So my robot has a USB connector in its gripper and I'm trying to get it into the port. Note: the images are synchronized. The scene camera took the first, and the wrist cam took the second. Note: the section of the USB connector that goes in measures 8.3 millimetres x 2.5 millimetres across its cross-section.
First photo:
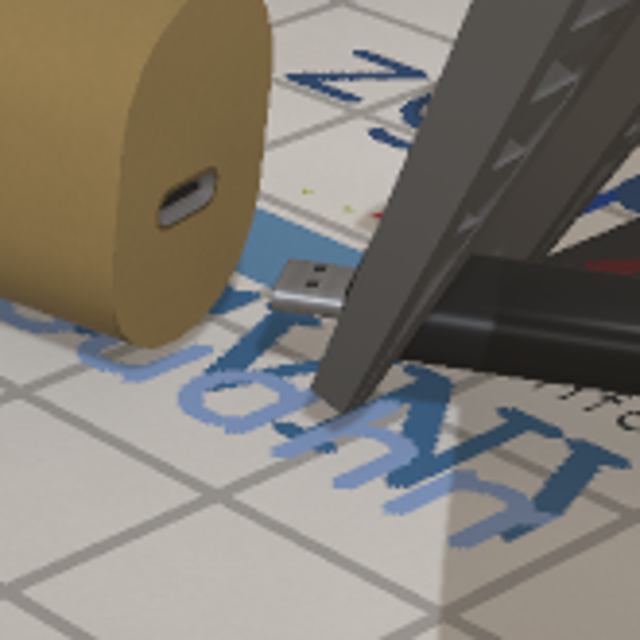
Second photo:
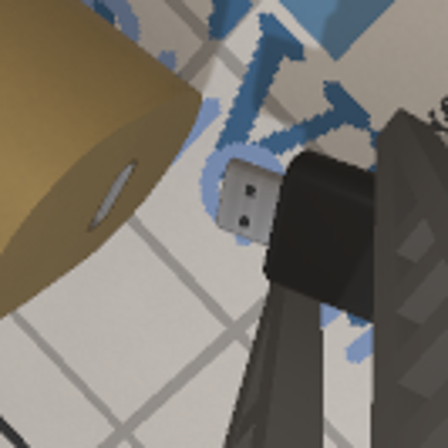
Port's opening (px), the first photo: (187, 198)
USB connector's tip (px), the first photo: (279, 283)
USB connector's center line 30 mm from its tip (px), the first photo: (612, 331)
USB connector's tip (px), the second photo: (224, 191)
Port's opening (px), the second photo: (111, 196)
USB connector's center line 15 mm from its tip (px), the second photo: (354, 241)
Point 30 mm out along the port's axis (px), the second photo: (343, 380)
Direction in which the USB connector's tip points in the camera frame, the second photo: [-0.91, -0.32, 0.27]
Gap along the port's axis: 8 mm
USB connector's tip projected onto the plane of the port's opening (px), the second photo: (164, 144)
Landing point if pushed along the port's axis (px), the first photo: (204, 259)

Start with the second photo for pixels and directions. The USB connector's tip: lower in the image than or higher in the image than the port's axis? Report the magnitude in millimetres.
Higher, 8 mm

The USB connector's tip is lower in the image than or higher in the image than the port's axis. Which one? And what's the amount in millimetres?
Higher, 8 mm

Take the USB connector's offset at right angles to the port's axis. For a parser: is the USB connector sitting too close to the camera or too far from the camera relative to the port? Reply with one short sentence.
It is too far from the camera.

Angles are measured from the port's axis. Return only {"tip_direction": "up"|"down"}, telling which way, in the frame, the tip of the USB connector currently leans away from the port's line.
{"tip_direction": "down"}

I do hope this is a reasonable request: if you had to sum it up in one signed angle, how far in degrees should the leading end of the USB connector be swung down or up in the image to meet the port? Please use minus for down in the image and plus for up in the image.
+16°

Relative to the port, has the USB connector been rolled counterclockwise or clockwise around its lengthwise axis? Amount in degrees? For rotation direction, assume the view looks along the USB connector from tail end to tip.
Clockwise, 1 deg

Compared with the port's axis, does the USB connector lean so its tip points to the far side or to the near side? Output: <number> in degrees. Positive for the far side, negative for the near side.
+12

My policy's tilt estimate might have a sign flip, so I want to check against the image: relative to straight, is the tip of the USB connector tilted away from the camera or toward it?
The tip is tilted away from the camera.
